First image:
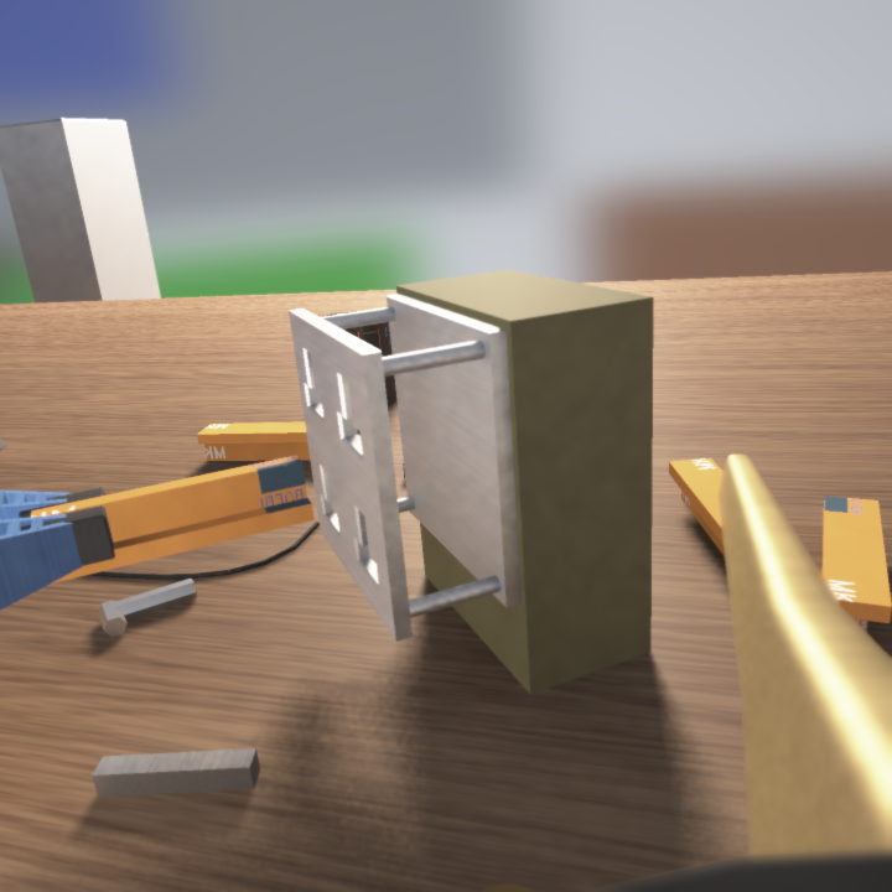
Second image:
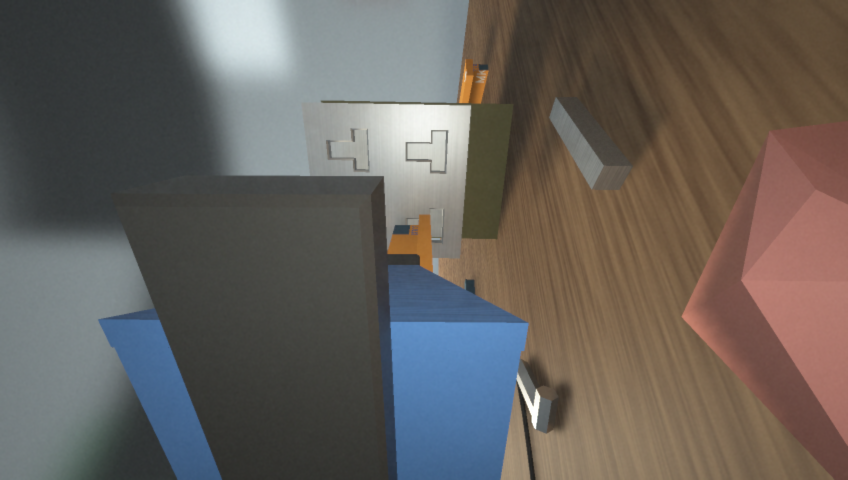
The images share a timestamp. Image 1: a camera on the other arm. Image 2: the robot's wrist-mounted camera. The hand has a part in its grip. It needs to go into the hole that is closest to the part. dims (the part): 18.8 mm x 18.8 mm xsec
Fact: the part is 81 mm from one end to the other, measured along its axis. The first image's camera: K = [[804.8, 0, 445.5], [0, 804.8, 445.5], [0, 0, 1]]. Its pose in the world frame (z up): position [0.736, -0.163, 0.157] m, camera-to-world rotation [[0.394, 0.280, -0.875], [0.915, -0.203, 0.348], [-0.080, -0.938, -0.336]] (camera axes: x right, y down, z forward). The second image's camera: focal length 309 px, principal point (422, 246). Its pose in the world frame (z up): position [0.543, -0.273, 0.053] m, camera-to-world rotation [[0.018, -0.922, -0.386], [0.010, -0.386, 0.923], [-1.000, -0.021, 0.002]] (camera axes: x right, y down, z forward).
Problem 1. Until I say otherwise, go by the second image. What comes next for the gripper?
Move the part 6.5 mm right and 0.5 mm closer to the camera. Then guide it straight in.

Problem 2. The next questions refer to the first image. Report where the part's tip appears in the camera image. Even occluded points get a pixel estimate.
(303, 484)

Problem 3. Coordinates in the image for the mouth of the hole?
(327, 497)

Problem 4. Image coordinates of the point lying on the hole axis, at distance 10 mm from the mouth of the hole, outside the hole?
(298, 504)

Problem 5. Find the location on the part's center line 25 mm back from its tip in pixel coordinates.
(227, 501)

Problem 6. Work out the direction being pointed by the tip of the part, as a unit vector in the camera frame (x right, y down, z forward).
[0.92, -0.20, 0.35]

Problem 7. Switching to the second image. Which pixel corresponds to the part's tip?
(412, 231)

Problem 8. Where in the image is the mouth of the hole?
(424, 226)

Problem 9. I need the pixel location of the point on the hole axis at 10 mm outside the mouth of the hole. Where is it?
(424, 232)

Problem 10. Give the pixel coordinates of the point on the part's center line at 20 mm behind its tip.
(411, 245)

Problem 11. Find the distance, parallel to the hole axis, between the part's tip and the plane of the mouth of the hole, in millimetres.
7.3 mm

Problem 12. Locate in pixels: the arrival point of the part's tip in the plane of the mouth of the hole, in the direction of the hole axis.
(413, 226)

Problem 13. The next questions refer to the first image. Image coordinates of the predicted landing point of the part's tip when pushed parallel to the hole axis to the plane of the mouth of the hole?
(324, 479)

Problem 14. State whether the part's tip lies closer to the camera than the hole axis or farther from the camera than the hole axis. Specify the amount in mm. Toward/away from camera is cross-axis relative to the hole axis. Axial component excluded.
2.2 mm closer

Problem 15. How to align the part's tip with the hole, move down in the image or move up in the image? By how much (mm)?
6.1 mm down
